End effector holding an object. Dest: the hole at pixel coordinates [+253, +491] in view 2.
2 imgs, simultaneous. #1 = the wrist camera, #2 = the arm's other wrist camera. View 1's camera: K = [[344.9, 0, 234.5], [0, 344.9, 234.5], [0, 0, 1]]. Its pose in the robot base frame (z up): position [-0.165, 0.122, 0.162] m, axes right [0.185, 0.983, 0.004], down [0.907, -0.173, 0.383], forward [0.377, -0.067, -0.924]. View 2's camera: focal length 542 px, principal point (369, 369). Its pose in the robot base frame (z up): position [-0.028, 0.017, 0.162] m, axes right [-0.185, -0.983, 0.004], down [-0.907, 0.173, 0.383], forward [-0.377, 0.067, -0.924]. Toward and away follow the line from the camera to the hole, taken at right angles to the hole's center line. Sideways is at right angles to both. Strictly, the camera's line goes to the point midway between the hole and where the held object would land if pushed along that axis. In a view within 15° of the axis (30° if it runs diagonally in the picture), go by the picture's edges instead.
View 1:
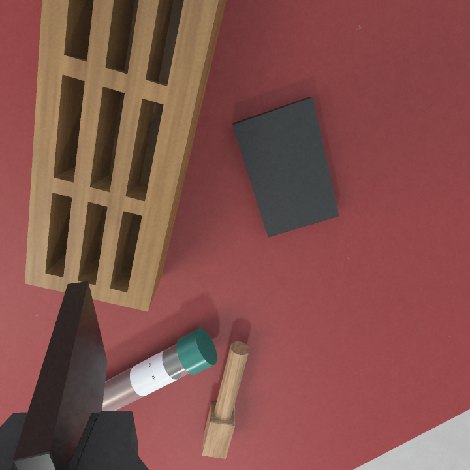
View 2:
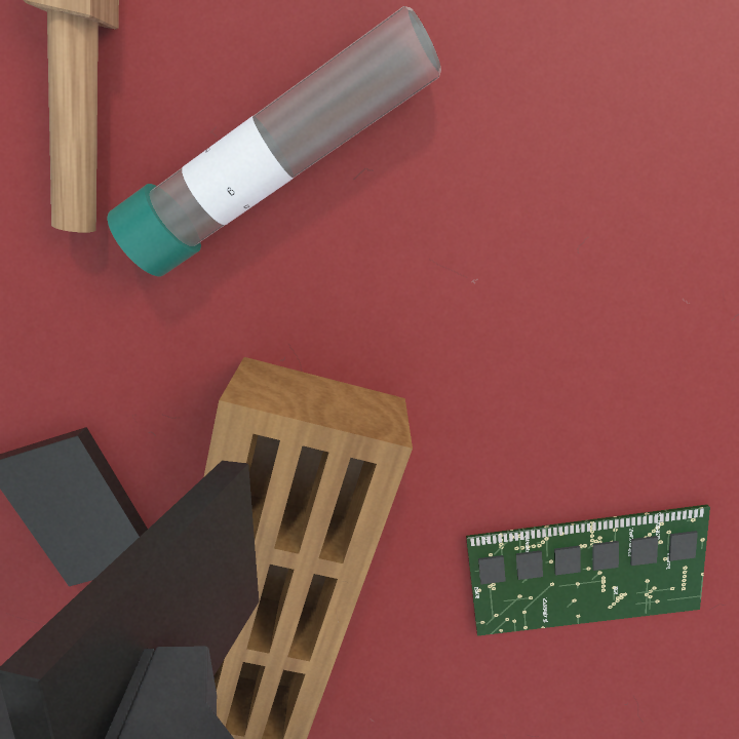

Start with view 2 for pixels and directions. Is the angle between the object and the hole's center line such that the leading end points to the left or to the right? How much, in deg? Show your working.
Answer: Leading end at (241, 533)
30 mm back along its center line: (162, 633)
If it were straight, that would be at (204, 649)
The difference has a component of 44.6 px to the left
At about 5.94 px/mm, that's 44.6 / 5.94 = 7.5 mm
Its tail end leans asin(7.5 / 30) = 14° that way, so its leading end points to the right
Answer: right, 14°

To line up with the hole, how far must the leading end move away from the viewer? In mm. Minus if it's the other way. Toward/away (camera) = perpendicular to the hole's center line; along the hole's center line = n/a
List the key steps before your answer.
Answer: View 2: leading end at (241, 533), hole at (253, 491)
View 1: leading end at (89, 324), hole at (125, 253)
Let g be the gap along the axis, d the offset away from view 2's camera, and s the offset to the right in view 2
s ≈ 0.4 mm
In view 2 it looks 9.3 mm out along the axis: 0.6 g + 0.8 d = 9.3
In view 1 it looks 26.7 mm out along the axis: 0.51 g - 0.83 d + 0.24 s = 26.7
Solving: g = 32.0 mm, d = -12.4 mm
Answer: 12.4

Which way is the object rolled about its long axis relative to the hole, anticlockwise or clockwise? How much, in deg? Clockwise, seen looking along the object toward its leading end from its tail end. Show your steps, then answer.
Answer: Across its leading end, its midline runs from (229, 531) to (254, 535)
Matched to the hole, that would run from (229, 528) to (254, 538)
So it's rolled about 17° anticlockwise
Answer: anticlockwise, 17°
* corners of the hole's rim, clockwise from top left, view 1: (123, 210), (142, 215), (127, 292), (109, 288)
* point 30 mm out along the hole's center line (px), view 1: (99, 292)
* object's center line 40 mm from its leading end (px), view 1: (68, 435)
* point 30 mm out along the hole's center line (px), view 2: (228, 567)
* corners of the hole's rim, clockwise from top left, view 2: (252, 433), (280, 440), (253, 544), (228, 538)
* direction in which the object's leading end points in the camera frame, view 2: [0.23, -0.29, 0.93]
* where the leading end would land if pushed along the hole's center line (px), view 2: (266, 456)
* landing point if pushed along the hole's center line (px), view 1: (118, 278)

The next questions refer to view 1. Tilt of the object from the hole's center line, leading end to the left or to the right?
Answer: left

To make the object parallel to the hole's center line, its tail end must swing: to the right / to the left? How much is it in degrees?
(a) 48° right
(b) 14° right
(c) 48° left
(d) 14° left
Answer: d
